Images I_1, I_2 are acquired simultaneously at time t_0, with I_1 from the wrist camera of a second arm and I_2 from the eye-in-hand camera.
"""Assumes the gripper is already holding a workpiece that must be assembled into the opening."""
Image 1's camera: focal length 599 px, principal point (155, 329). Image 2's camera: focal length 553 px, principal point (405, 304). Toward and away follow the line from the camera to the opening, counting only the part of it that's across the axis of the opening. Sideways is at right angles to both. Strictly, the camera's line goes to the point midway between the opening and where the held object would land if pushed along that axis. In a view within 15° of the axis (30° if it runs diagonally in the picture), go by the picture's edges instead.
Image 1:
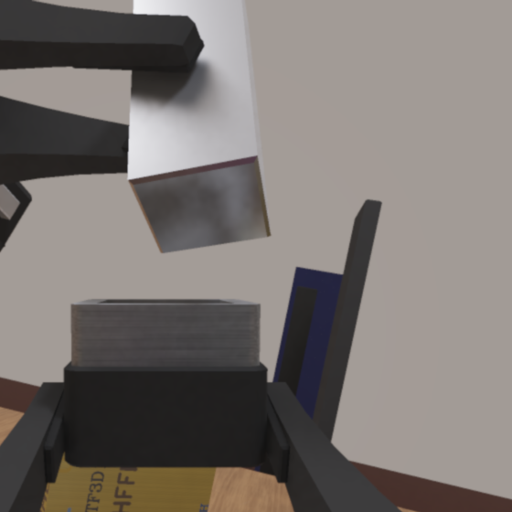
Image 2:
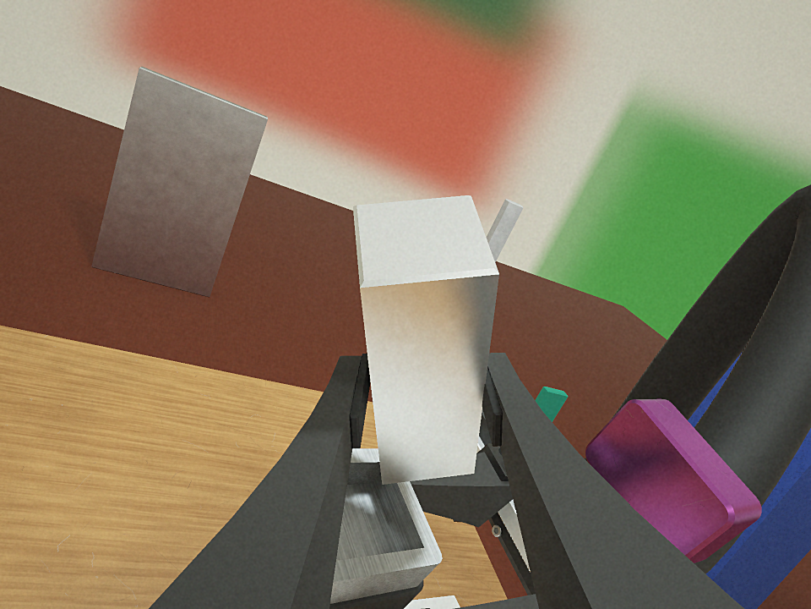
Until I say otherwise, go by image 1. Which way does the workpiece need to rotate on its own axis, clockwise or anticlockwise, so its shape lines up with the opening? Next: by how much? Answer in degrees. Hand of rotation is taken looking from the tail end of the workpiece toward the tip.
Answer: anticlockwise, 15.3°

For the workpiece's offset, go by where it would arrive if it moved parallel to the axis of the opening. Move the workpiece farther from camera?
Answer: Yes

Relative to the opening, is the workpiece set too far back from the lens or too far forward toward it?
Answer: Too far forward toward the lens, 11.6 mm.

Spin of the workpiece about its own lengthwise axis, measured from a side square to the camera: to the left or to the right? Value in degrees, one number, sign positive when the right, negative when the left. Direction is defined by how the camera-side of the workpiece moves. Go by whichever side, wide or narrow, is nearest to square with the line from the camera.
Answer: -9.6

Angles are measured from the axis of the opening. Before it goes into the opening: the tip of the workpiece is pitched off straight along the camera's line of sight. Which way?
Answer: Toward the lens

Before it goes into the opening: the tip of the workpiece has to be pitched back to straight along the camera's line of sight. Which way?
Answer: Away from the lens

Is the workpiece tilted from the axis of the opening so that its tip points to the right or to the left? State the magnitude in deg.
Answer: right, 1.1°

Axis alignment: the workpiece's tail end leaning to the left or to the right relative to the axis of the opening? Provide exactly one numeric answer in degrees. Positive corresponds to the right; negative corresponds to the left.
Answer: -1.1

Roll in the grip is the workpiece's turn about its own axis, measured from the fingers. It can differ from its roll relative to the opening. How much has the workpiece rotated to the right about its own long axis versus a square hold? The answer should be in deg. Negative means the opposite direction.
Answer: 6.4

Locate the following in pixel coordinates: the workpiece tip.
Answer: (203, 212)

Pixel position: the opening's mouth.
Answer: (164, 301)

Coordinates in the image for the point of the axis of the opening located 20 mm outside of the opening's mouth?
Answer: (164, 207)

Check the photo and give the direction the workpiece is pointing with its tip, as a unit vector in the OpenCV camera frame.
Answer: [-0.01, 0.88, -0.47]

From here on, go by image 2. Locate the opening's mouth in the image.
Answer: (364, 505)

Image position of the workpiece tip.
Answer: (421, 440)

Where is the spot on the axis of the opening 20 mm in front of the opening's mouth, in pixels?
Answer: (401, 458)

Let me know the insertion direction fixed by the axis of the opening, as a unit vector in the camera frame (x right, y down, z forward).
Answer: [-0.48, 0.75, 0.46]

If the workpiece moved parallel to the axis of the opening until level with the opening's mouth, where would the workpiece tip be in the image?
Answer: (391, 479)

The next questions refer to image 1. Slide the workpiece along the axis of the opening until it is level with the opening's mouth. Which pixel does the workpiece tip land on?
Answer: (203, 303)
